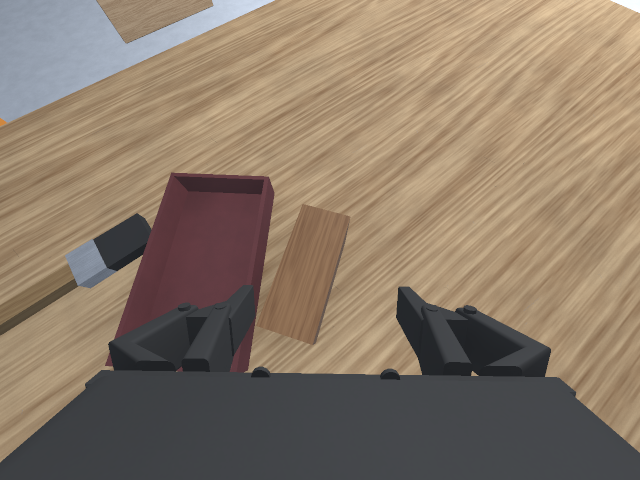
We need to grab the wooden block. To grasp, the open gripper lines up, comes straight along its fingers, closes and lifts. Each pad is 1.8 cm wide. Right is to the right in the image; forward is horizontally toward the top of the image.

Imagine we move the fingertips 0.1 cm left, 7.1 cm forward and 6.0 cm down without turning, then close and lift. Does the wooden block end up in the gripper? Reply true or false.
true
